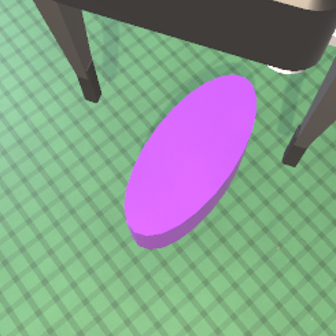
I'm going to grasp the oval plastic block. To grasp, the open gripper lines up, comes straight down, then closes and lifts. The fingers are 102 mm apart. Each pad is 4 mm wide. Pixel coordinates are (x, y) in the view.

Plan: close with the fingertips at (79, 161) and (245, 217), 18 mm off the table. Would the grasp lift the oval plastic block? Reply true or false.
true
